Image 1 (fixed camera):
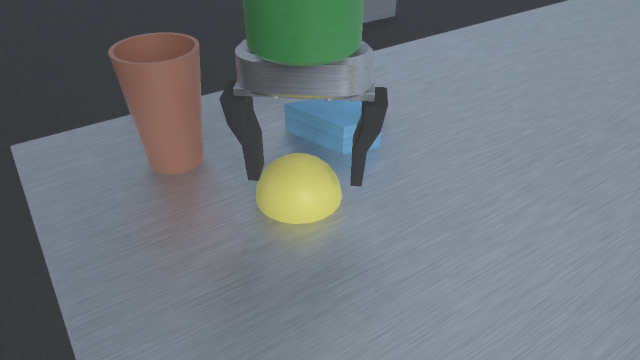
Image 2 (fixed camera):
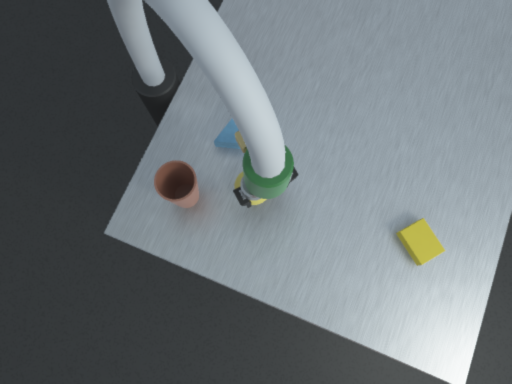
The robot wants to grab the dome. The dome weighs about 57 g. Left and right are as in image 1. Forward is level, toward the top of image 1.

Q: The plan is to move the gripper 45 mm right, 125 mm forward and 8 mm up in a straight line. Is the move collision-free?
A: Yes
